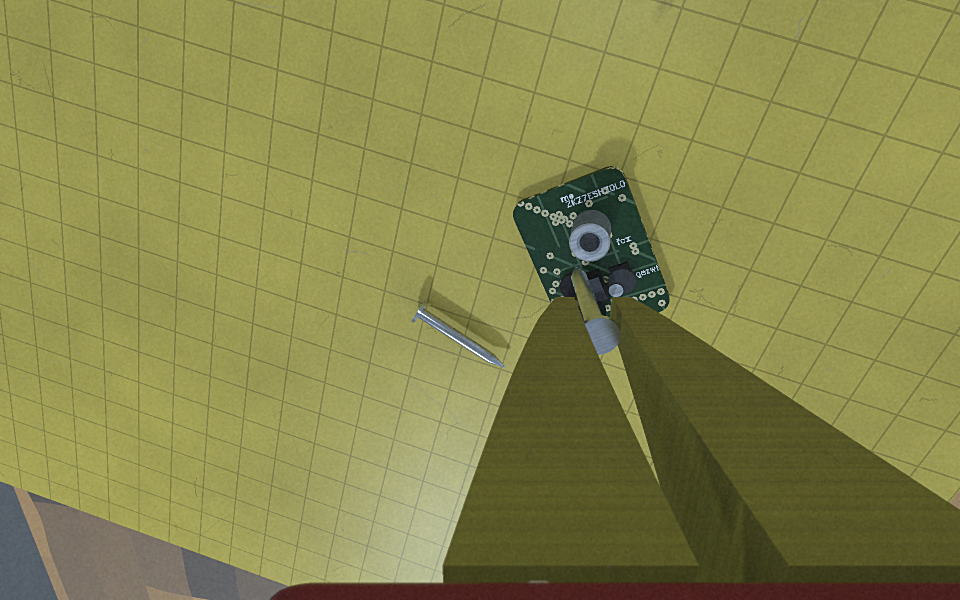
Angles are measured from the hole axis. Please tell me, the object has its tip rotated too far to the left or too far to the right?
Too far to the left.

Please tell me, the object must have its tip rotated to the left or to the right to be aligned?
To the right.

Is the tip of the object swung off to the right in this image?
No.

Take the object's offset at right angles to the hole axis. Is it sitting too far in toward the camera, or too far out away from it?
Too far in toward the camera

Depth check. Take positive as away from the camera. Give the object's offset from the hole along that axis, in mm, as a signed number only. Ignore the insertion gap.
-2

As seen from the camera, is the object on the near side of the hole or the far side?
near

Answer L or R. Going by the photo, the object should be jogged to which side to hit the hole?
R
